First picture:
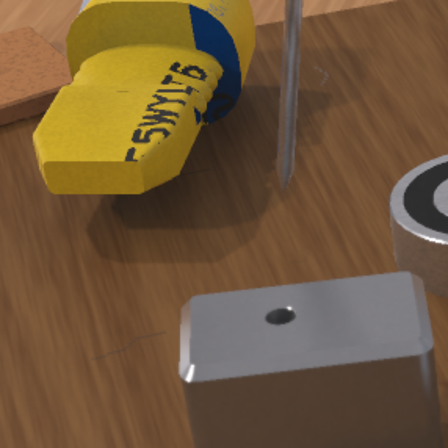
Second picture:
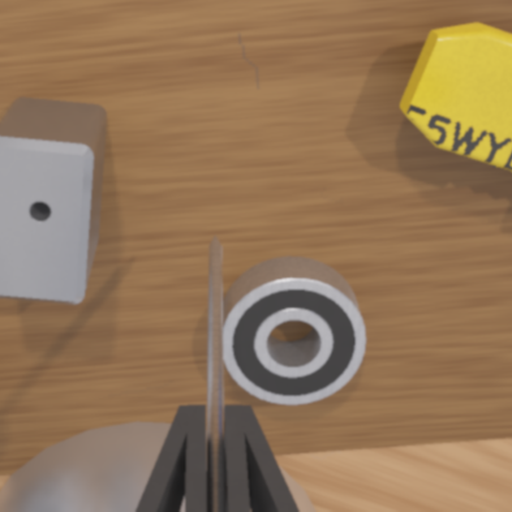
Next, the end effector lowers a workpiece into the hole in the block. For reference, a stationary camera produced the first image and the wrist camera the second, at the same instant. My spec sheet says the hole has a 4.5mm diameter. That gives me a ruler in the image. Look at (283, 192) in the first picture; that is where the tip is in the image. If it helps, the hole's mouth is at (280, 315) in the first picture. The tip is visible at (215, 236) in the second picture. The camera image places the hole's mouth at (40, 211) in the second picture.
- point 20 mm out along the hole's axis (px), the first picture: (262, 200)
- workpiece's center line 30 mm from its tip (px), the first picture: (292, 25)
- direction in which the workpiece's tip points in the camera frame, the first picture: [-0.14, 0.83, 0.54]
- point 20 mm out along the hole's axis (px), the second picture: (21, 255)
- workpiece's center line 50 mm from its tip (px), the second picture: (215, 416)
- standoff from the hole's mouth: 0.000 m
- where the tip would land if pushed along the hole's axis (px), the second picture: (215, 235)
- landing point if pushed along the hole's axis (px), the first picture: (283, 193)

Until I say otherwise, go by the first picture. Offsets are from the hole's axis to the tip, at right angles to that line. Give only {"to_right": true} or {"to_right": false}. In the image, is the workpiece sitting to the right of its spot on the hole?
{"to_right": true}

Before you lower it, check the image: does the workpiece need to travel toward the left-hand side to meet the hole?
Yes

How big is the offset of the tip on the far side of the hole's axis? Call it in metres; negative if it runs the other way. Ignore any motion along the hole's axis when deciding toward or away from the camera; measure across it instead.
0.037

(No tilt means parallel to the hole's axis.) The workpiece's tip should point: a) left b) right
b

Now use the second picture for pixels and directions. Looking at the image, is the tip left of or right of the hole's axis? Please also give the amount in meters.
right, 0.037 m
